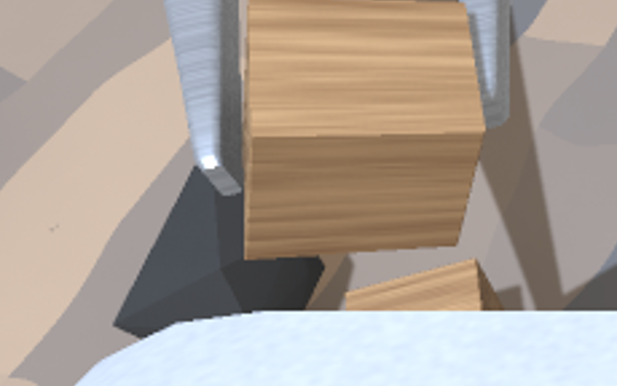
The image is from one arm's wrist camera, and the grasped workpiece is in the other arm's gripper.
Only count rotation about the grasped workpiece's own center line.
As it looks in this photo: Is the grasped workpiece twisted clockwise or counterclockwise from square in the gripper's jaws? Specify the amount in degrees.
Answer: clockwise, 23.0°
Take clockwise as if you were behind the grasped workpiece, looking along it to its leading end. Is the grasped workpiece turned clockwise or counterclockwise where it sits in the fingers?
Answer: counterclockwise
